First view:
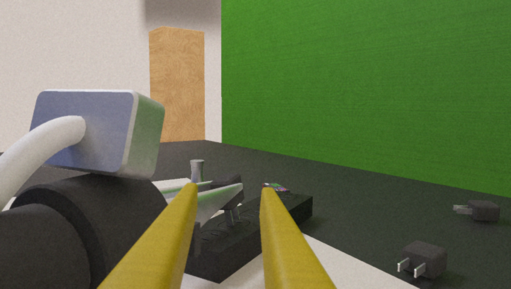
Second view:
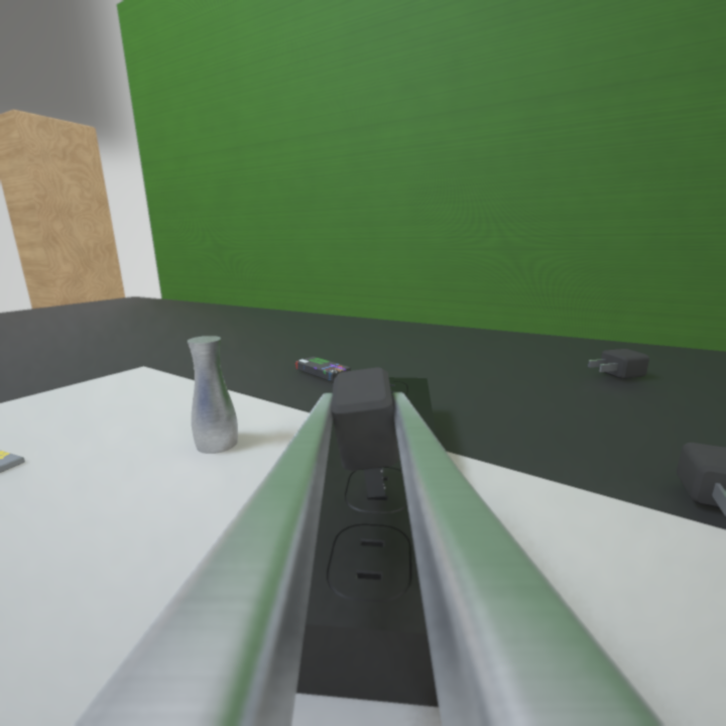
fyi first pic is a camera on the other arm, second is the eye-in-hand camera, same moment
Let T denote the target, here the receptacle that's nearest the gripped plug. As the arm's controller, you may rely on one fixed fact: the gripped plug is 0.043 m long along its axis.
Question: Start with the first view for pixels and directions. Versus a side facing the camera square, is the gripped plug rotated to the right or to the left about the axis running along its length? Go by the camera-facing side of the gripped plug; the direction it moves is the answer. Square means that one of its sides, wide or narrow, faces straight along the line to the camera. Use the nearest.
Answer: Left
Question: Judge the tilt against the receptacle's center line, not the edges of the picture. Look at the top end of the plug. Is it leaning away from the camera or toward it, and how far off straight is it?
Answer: Toward the camera, 4 degrees
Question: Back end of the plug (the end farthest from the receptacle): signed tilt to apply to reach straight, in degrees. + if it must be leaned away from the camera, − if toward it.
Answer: 4°
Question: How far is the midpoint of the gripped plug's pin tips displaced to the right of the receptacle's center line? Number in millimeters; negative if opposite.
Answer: -1
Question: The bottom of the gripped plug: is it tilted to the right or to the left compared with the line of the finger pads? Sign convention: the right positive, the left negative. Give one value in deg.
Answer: 7
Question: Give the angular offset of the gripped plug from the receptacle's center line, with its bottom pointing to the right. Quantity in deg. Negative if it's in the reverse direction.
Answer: 10
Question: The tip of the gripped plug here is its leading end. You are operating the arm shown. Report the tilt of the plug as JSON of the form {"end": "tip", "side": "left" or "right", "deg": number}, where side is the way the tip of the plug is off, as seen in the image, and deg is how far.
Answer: {"end": "tip", "side": "right", "deg": 10}
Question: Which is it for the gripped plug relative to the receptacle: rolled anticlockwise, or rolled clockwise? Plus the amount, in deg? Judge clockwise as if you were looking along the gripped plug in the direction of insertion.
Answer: Anticlockwise, 6°
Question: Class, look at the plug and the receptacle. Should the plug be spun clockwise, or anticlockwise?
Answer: clockwise
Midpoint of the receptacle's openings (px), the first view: (234, 224)
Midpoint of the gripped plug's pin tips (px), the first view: (233, 222)
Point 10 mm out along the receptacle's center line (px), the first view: (234, 213)
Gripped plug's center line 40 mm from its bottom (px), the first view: (225, 180)
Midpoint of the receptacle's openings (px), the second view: (378, 487)
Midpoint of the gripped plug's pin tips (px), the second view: (376, 483)
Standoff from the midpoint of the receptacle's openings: 1 mm
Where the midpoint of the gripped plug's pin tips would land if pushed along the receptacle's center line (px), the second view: (376, 487)
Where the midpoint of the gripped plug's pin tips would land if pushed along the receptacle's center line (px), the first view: (233, 223)
